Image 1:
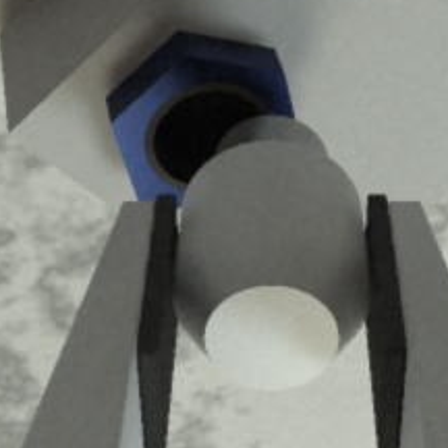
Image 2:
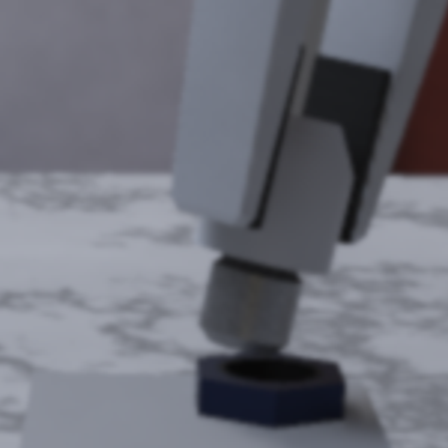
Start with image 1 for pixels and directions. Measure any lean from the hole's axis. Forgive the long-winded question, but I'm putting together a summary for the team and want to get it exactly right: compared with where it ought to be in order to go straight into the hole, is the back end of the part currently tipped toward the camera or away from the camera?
Toward
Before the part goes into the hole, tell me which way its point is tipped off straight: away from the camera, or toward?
Away
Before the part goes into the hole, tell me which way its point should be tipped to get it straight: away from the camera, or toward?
Toward
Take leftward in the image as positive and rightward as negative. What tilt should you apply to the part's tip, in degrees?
10.4°
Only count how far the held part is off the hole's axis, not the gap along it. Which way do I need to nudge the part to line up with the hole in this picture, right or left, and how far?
Left, 6.8 mm
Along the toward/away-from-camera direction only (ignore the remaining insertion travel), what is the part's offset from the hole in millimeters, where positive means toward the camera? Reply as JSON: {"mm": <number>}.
{"mm": -2.3}
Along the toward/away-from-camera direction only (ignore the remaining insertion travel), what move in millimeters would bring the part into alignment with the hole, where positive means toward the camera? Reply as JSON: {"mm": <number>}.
{"mm": 2.3}
